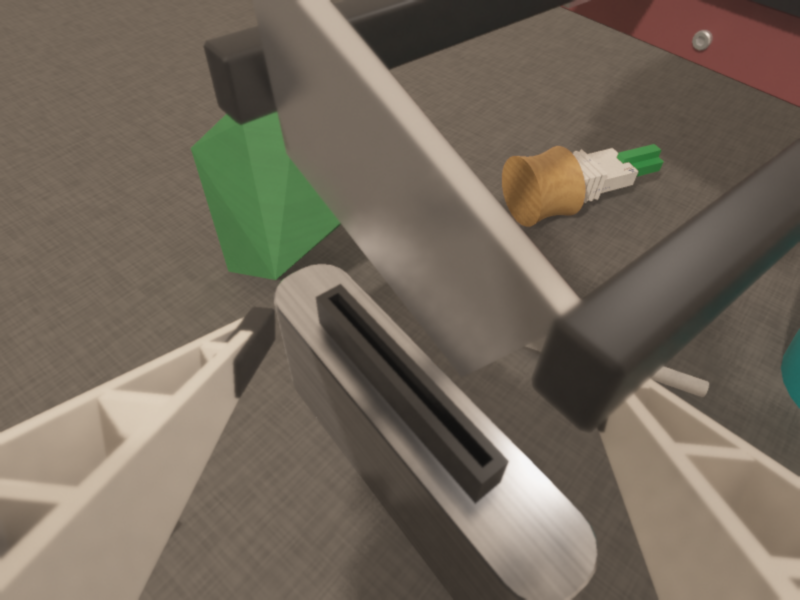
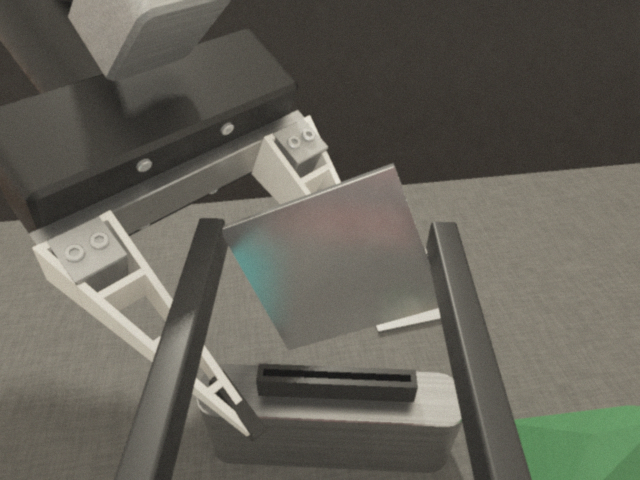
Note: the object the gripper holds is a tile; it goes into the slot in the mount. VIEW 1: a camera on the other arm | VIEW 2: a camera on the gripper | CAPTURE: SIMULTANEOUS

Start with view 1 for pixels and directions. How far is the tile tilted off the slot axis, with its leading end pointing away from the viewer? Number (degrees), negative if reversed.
27.0

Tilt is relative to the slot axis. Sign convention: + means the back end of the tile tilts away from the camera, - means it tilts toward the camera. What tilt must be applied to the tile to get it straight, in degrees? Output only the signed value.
+27.0

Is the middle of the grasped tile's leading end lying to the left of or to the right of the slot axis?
left

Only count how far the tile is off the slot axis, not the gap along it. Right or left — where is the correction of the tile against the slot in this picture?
Right

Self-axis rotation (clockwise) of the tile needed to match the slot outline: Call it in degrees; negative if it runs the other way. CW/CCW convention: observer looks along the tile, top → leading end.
1.3

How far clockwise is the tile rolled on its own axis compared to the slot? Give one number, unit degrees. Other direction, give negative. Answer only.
-1.3

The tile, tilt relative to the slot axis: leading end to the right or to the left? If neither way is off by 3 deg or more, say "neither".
left

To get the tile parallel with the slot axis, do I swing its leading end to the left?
no

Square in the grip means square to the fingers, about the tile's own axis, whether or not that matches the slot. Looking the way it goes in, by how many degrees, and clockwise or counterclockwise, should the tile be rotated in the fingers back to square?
It should be rotated 3.0° counterclockwise back to square.

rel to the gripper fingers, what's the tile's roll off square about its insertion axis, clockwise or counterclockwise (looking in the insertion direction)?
clockwise

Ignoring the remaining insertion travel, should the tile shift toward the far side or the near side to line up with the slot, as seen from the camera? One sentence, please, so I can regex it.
It should shift toward the near side.

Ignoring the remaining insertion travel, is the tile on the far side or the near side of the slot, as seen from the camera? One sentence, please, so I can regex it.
It is on the far side.
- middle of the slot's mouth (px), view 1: (401, 369)
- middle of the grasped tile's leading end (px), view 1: (376, 257)
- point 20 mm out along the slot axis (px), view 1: (404, 313)
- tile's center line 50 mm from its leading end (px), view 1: (400, 109)
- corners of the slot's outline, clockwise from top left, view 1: (327, 298), (338, 292), (494, 459), (482, 468)
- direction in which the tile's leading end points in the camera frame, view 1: [-0.09, 0.24, 0.97]
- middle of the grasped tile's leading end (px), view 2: (363, 327)
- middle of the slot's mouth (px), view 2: (336, 375)
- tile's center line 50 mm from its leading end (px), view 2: (304, 200)
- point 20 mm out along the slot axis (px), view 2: (338, 343)
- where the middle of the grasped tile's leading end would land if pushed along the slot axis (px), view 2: (358, 375)
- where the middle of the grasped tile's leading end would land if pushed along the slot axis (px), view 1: (377, 347)
